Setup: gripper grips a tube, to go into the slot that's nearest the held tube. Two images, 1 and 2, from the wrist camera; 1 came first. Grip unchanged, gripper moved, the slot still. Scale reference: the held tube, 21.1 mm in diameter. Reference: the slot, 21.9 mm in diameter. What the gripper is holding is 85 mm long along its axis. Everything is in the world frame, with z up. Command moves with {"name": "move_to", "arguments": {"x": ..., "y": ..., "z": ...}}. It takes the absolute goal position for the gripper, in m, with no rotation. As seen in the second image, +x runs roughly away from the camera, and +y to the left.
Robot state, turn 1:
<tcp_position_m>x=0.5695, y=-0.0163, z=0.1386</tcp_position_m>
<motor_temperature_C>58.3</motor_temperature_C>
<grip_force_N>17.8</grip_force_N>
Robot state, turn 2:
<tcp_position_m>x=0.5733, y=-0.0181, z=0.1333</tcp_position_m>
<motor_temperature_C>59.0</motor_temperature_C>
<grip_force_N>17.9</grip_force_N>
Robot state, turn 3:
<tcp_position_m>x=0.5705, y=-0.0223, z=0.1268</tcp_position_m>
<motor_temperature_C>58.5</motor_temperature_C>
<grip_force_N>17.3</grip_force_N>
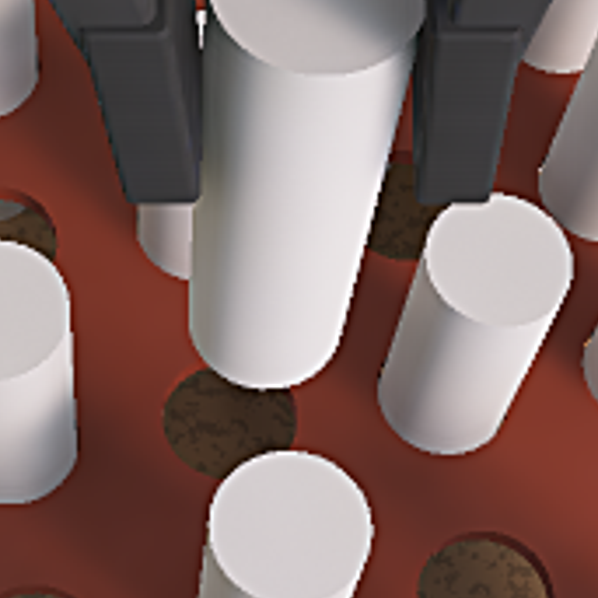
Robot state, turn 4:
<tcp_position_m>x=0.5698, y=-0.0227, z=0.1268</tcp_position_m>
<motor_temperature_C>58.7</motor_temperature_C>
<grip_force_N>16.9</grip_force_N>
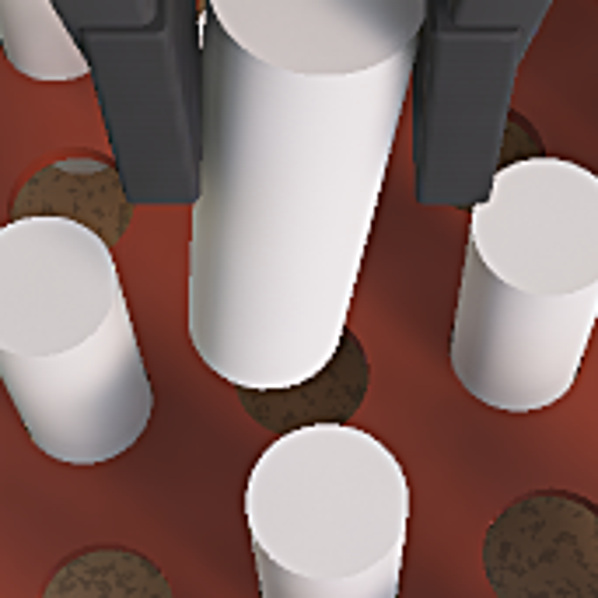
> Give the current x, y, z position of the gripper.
x=0.5698, y=-0.0227, z=0.1268
